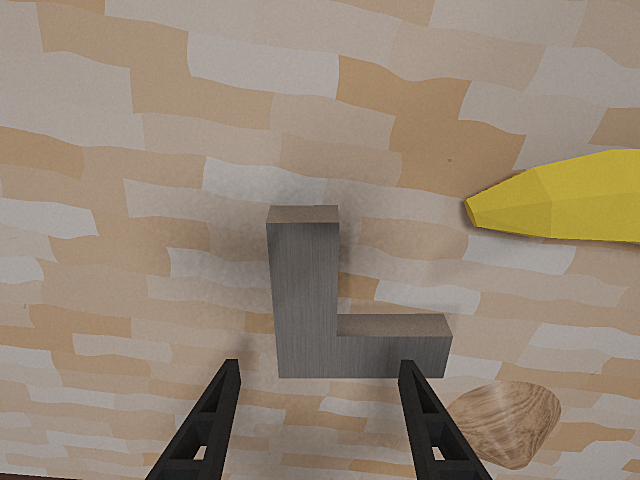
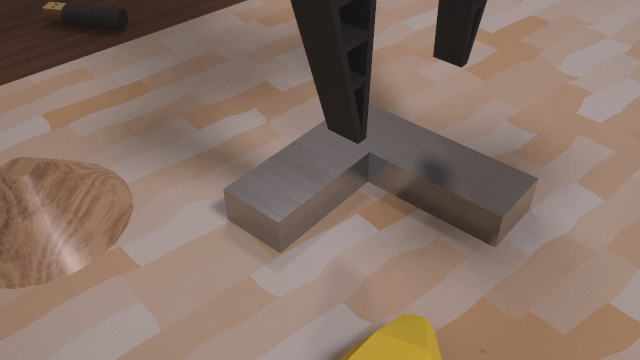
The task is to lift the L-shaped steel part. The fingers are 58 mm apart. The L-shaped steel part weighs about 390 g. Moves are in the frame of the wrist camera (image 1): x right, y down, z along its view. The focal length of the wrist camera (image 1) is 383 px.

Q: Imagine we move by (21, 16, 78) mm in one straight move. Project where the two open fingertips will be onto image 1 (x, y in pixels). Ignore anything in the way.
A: (306, 352) and (408, 353)

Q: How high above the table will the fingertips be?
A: -19 mm

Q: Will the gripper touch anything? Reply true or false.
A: true
